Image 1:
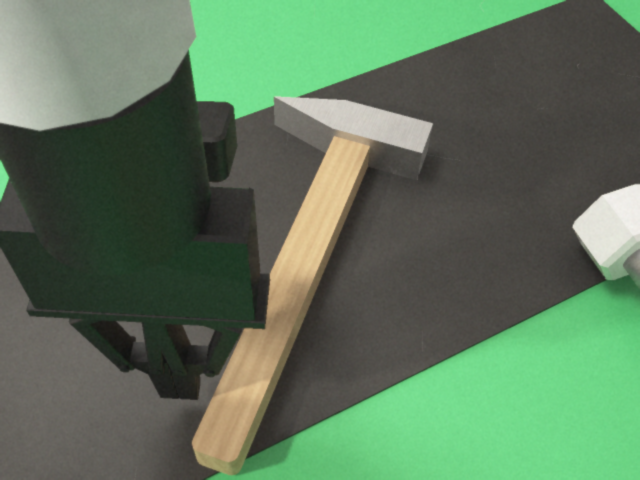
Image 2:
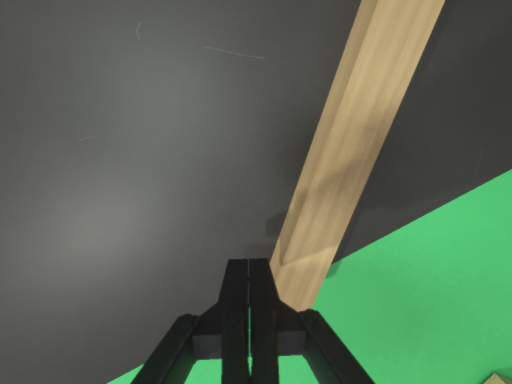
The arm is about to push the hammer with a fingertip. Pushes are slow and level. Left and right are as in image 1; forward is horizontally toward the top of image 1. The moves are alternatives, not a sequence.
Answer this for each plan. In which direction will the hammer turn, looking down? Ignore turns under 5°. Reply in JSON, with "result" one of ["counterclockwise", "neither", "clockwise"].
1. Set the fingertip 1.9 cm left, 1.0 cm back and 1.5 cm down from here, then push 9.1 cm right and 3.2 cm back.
{"result": "counterclockwise"}
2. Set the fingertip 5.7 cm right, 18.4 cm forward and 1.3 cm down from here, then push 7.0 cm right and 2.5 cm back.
{"result": "counterclockwise"}
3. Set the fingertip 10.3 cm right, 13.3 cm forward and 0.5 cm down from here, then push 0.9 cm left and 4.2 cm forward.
{"result": "clockwise"}
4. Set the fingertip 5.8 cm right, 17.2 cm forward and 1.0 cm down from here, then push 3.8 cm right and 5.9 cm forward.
{"result": "clockwise"}
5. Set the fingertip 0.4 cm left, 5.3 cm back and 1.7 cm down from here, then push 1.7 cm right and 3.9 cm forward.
{"result": "neither"}
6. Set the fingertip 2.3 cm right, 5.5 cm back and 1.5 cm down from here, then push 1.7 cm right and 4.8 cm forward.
{"result": "neither"}
